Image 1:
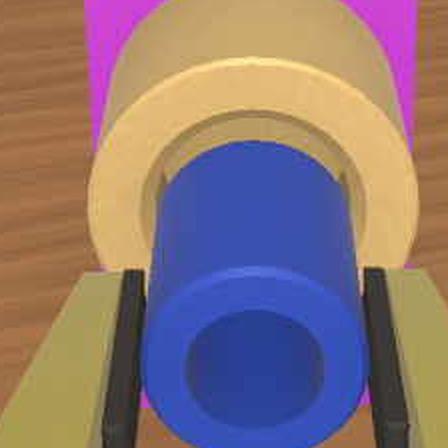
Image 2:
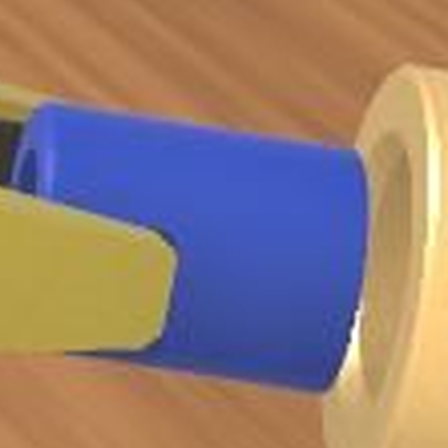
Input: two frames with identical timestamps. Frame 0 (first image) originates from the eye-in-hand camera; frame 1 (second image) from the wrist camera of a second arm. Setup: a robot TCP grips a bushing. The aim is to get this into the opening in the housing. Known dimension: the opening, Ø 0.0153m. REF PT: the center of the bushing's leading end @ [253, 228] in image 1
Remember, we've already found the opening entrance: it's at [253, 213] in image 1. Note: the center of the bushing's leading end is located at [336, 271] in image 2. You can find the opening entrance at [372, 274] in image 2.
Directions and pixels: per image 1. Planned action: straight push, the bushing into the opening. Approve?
Yes. It's lined up and straight, so slide it straight in.
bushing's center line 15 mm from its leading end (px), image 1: [254, 334]
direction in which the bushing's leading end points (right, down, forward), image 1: [-0.01, -0.40, 0.92]
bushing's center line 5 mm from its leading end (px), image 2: [255, 258]
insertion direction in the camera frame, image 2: [0.99, 0.16, -0.01]
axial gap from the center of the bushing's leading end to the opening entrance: 2.2 mm
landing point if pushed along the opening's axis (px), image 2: [372, 277]
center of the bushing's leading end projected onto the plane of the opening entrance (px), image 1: [253, 215]
